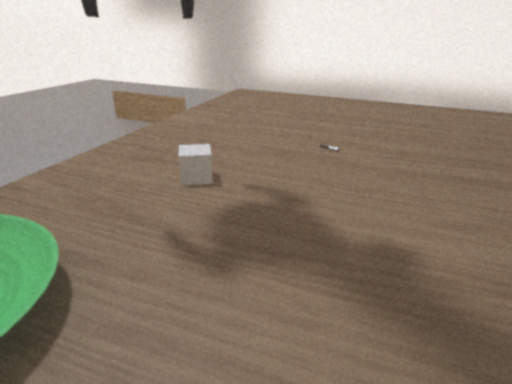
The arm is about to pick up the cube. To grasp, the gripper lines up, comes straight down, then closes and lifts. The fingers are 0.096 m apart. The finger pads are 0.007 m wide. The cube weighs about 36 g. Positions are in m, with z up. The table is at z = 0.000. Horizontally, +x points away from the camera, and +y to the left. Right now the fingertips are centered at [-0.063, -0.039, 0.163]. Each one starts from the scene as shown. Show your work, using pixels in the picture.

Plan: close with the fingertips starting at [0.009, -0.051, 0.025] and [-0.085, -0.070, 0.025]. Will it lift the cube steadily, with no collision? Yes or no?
Open fingertips: [186, 144] and [189, 175]
Their height above the table: 0.025 m
Way in: clear.
The fingers overlap it by 0.009 m from their tips.
Width at the pads: 0.033 m
Once gripped, the pads press on it head-on.
Weight: about 36 g
Center of mass: [195, 164], 0.008 m horizontally from the middle of where it's gripped
The pads can hold that.
Answer: Yes

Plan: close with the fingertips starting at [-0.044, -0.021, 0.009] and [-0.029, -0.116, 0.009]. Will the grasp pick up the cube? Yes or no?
Open fingertips: [151, 173] and [238, 169]
Their height above the table: 0.009 m
Way in: clear.
The fingers overlap it by 0.025 m from their tips.
Width at the pads: 0.033 m
Once gripped, the pads press on it head-on.
Weight: about 36 g
Center of mass: [195, 164], 0.001 m horizontally from the middle of where it's gripped
The pads can hold that.
Answer: Yes
